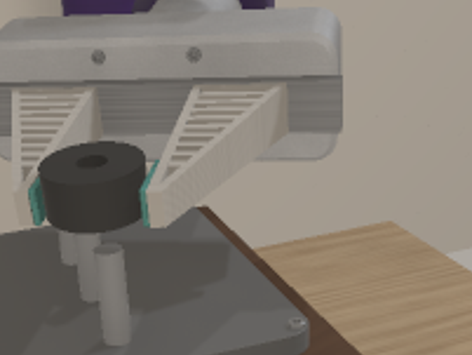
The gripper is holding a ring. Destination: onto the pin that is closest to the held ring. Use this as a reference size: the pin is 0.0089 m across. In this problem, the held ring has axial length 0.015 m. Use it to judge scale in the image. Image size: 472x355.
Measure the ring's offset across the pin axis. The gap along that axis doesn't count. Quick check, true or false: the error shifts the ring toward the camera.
True

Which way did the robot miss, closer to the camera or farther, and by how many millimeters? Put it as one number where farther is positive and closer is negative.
-3.6 mm

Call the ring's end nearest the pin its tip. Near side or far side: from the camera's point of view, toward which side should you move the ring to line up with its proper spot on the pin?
Far side

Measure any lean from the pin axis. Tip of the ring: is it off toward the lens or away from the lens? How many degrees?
Away from the lens, 4.8°

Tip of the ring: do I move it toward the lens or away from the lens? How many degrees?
Toward the lens, 4.8°

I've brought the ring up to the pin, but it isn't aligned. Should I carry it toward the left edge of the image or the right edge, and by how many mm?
The right edge, 1.4 mm

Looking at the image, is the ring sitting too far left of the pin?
Yes
